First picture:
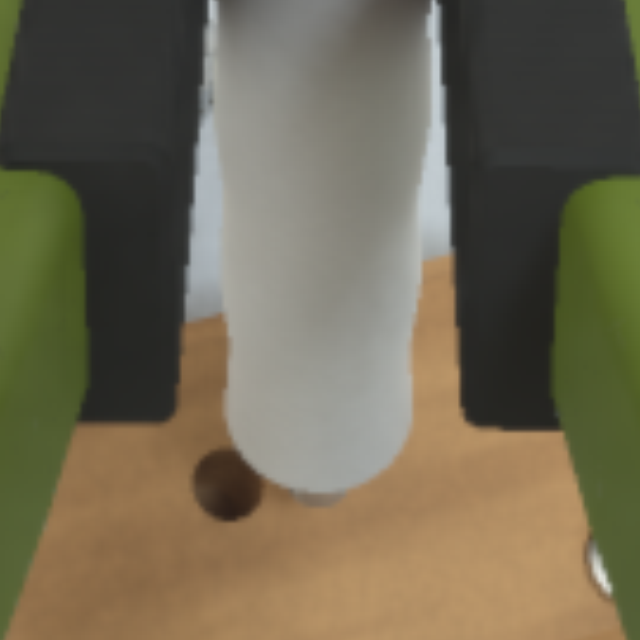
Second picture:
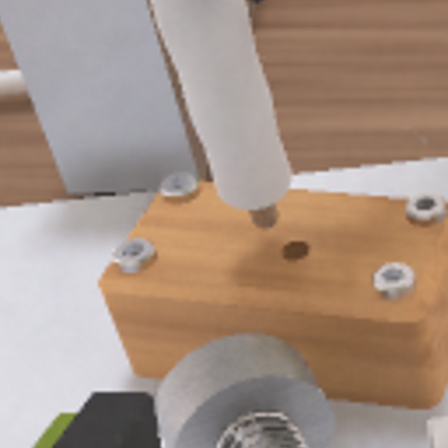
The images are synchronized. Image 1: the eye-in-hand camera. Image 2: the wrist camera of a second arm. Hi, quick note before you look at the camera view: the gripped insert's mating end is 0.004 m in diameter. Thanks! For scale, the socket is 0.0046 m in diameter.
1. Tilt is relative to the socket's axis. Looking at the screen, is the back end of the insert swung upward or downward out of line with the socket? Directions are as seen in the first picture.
upward
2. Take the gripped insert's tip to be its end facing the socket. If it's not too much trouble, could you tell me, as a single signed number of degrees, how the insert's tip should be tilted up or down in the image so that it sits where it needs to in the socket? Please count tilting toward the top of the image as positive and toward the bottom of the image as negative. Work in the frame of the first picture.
+12°
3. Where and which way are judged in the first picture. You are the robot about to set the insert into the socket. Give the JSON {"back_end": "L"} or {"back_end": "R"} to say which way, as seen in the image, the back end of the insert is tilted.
{"back_end": "L"}
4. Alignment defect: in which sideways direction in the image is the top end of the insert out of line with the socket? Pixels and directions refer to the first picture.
Left
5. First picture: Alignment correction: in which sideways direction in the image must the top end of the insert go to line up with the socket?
Right
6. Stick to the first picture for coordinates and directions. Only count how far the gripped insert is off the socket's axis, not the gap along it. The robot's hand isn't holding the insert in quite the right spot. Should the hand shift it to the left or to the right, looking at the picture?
It should shift it to the left.
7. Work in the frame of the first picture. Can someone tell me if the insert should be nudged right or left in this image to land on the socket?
It should be nudged left.
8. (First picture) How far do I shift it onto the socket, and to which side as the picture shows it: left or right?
4.9 mm to the left
